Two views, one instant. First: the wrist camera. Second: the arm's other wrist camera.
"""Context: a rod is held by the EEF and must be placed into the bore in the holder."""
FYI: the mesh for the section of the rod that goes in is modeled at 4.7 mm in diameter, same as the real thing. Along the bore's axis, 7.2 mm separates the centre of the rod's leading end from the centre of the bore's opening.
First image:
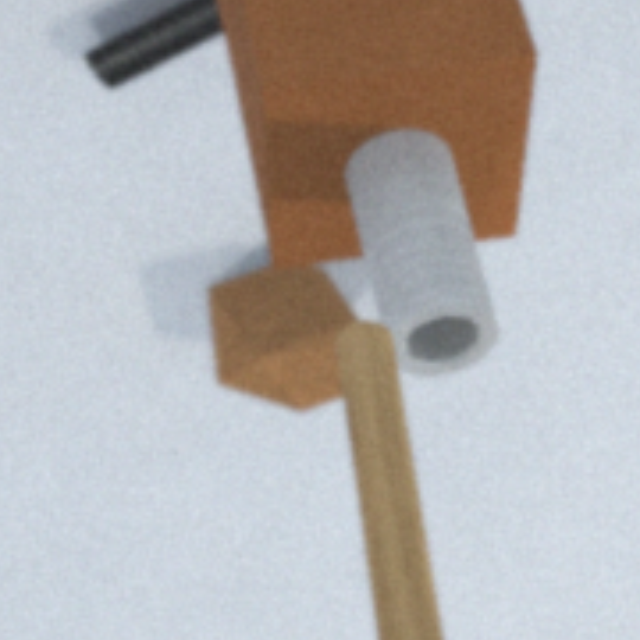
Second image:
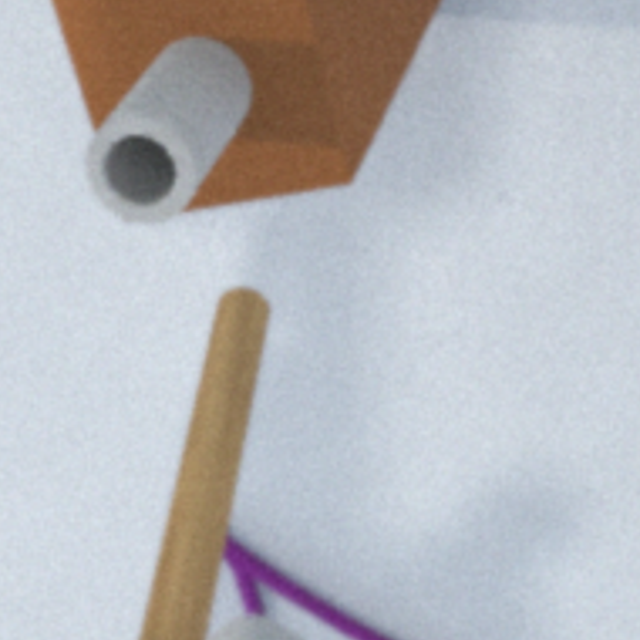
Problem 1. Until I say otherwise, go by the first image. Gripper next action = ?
Swing the rod's tail end 3° to the right and 10° further from the camera, pivoting on its tip. Move the rod 7 mm to the right and 13 mm further from the camera. Then guide it straight in.
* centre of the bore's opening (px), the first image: (443, 341)
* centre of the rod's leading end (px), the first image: (364, 342)
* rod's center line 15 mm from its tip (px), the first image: (385, 477)
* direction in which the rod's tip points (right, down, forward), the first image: [-0.12, -0.77, 0.63]
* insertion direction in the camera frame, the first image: [-0.20, -0.85, 0.48]
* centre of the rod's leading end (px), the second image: (243, 309)
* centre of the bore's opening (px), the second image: (139, 171)
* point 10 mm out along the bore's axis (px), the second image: (105, 218)
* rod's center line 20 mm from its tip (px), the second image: (211, 458)
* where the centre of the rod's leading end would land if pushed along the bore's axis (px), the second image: (263, 272)
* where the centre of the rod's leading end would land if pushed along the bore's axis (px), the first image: (348, 273)

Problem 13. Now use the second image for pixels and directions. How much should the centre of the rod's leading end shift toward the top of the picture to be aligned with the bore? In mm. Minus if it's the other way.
8

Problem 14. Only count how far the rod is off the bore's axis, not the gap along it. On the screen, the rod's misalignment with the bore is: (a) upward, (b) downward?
(b) downward
